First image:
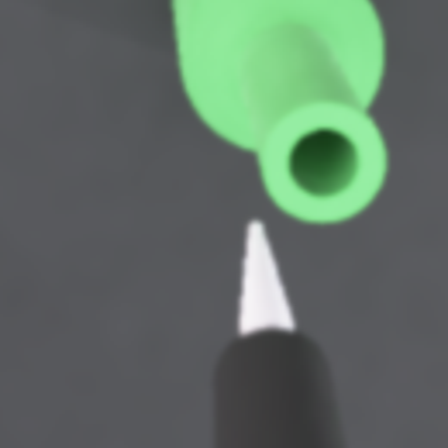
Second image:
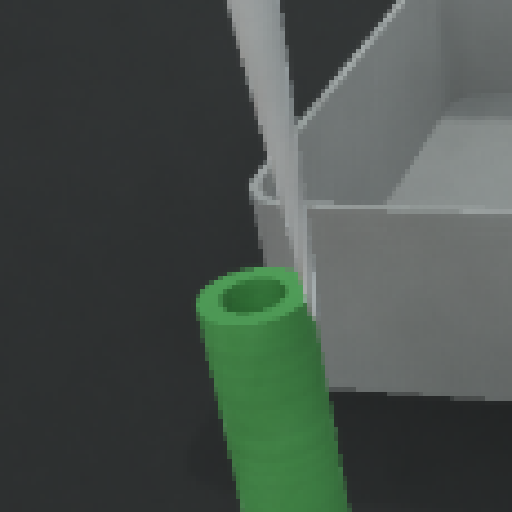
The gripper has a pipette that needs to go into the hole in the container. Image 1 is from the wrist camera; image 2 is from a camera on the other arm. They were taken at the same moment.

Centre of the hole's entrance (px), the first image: (323, 162)
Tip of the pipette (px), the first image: (255, 227)
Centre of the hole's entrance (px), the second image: (253, 295)
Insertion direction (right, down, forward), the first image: [-0.03, -0.25, 0.97]
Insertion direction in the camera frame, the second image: [0.12, 0.84, 0.53]
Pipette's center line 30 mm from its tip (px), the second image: (269, 83)
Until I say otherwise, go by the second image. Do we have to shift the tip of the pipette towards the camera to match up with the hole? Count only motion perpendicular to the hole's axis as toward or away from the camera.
No
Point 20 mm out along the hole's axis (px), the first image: (342, 211)
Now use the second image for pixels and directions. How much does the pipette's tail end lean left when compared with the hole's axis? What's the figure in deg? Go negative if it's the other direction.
1
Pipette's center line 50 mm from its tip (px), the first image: (272, 382)
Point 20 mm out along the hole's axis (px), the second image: (224, 148)
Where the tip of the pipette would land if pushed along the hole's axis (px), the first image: (255, 226)
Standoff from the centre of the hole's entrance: 1 mm
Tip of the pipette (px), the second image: (315, 314)
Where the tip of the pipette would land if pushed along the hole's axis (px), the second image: (315, 319)
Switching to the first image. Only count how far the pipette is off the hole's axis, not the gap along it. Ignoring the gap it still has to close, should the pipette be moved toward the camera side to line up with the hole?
Yes
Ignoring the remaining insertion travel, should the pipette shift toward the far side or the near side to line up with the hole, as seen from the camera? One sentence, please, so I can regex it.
It should shift toward the near side.
